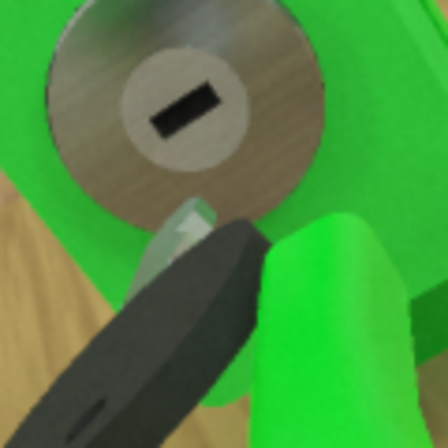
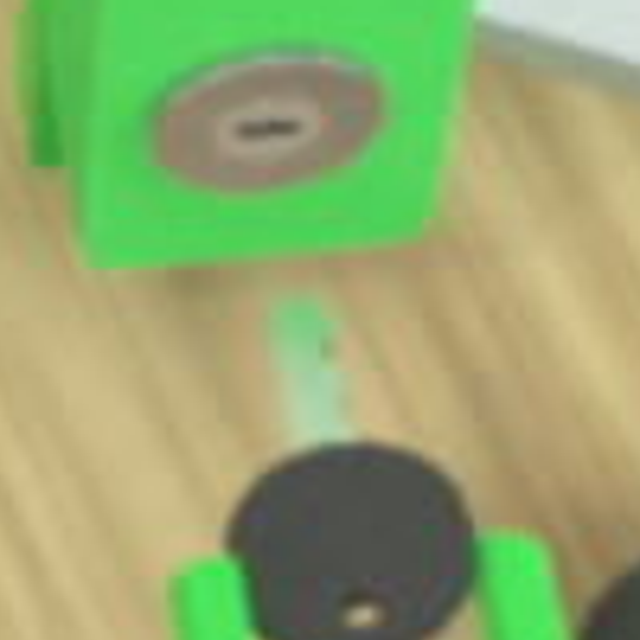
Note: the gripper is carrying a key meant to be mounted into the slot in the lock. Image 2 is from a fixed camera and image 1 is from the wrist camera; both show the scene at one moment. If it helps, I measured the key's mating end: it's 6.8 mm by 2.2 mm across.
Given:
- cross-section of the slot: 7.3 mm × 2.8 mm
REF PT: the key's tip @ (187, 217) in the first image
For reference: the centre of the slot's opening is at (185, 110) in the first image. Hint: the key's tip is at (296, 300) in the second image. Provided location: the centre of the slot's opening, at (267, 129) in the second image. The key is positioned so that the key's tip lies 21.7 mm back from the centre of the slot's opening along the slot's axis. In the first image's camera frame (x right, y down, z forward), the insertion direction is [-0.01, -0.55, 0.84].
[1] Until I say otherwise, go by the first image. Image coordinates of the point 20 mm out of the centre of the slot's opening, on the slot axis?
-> (172, 186)
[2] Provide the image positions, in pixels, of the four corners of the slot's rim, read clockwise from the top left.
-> (147, 118), (207, 79), (223, 102), (163, 141)
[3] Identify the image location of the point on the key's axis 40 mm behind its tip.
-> (112, 415)
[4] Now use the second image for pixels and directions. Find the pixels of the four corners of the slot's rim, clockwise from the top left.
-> (237, 125), (300, 119), (298, 132), (235, 139)
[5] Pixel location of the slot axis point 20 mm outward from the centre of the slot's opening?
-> (296, 275)
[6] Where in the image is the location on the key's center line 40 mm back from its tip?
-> (357, 592)
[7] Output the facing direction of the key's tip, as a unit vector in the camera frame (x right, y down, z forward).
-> [-0.11, -0.79, 0.60]
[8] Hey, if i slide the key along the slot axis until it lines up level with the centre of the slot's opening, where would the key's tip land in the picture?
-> (265, 141)
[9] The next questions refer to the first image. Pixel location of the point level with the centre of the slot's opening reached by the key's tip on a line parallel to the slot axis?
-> (199, 132)
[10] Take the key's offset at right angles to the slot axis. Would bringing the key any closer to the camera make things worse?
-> No
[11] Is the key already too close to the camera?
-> No
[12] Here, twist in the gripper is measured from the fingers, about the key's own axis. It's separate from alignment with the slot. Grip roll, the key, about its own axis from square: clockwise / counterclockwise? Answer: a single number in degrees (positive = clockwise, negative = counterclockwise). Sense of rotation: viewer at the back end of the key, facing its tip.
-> -14
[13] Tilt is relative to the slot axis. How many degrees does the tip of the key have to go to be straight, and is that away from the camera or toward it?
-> 4°, toward the camera
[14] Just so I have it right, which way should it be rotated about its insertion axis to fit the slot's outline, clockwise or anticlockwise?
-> Clockwise
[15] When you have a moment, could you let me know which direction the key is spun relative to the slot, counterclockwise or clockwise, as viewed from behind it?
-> Counterclockwise
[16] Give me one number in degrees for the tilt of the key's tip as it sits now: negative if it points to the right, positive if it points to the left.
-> -4°
